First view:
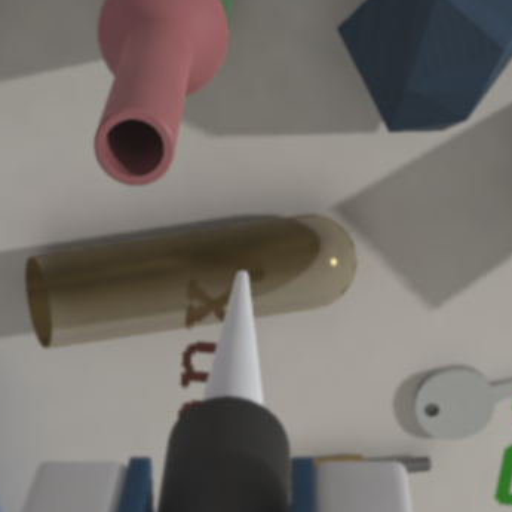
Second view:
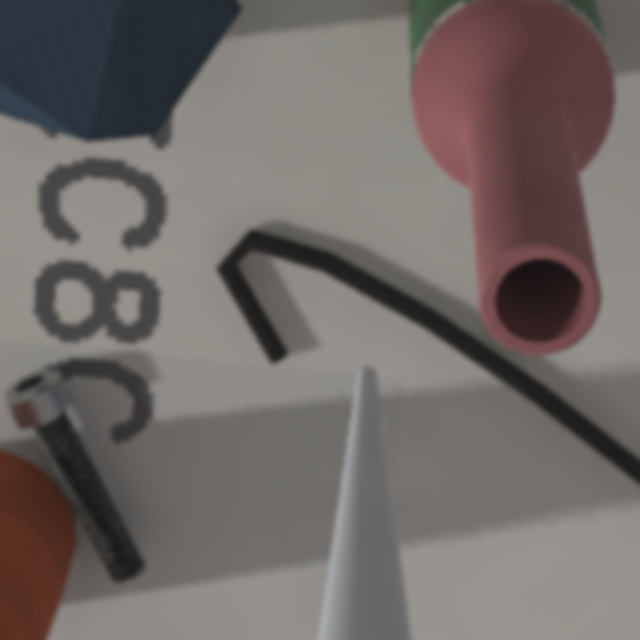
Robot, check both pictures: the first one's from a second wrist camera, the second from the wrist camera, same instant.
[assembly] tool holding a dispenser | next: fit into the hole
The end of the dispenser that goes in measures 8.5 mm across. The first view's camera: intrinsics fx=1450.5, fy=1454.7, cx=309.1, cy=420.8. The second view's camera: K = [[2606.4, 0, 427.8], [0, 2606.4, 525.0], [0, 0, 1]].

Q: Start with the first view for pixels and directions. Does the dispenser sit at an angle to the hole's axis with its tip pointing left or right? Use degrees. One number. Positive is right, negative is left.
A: +1

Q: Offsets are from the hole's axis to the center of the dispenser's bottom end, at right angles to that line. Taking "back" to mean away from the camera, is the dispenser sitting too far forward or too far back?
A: too far back

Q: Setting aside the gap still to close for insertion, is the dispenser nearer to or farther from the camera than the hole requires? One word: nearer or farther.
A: farther

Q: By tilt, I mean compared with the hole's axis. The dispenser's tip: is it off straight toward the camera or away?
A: Away, by 4°.
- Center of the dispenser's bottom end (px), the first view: (242, 276)
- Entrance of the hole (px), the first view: (134, 148)
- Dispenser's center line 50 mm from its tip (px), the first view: (230, 433)
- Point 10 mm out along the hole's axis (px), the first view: (128, 170)
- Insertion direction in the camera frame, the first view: [-0.02, -0.50, 0.87]
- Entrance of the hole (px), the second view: (540, 300)
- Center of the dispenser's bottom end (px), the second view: (367, 374)
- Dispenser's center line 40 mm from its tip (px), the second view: (365, 614)
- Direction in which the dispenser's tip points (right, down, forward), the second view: [-0.02, -0.52, 0.85]
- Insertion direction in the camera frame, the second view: [-0.01, -0.46, 0.89]
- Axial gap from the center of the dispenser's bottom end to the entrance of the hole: 34.1 mm
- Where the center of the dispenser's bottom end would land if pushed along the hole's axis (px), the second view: (370, 239)
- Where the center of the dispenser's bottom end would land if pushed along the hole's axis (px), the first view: (246, 189)

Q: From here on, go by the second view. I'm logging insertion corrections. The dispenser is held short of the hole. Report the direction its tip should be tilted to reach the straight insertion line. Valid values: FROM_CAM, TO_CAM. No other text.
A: FROM_CAM
